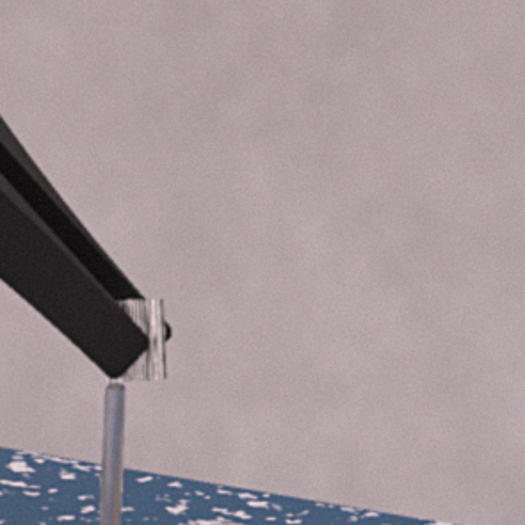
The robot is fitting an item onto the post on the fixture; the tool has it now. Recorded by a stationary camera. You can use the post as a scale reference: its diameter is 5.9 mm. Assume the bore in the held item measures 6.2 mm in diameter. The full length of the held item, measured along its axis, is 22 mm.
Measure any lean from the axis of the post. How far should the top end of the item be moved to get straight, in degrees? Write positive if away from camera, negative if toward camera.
-10°

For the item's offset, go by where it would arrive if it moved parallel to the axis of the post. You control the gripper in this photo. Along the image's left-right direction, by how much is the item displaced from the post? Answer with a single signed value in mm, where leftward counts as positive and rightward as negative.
-5.8 mm

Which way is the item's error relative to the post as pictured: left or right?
Right

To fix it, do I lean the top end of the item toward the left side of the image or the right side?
Right side

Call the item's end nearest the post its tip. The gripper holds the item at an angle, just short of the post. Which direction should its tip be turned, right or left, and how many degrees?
Left, 5 degrees
